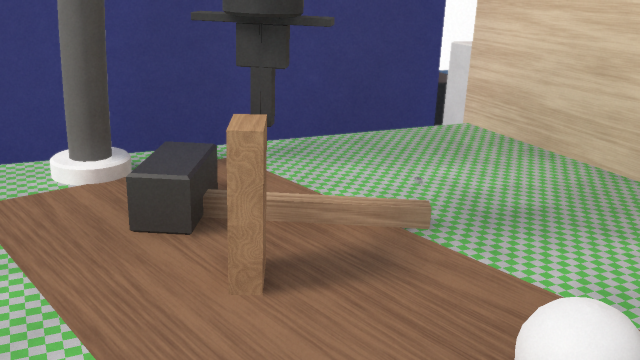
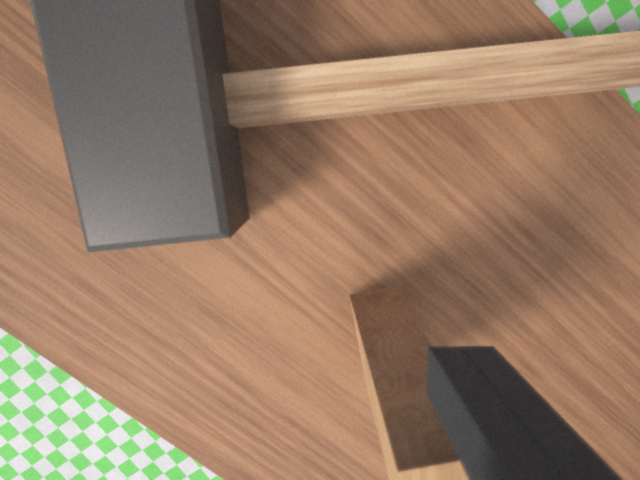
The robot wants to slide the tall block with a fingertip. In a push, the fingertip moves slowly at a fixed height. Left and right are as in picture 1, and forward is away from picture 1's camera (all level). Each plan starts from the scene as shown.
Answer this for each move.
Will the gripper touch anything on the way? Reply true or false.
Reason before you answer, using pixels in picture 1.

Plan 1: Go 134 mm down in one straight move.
Path of the gripper's tip: (262, 124) to (261, 272)
Height above the table: 116 mm to -18 mm
After 74 mm, the body of the gripper hits the tall block at (233, 114).
Answer: true

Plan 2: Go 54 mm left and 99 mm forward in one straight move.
Path of the gripper's tip: (262, 124) to (215, 98)
Height above the table: 116 mm to 116 mm
Nothing is in the way.
Answer: false

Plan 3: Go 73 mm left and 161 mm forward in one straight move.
Path of the gripper's tip: (262, 124) to (207, 86)
Height above the table: 116 mm to 116 mm
Nothing is in the way.
Answer: false

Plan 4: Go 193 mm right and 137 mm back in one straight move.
Path of the gripper's tip: (262, 124) to (565, 190)
Height above the table: 116 mm to 116 mm
Nothing is in the way.
Answer: false
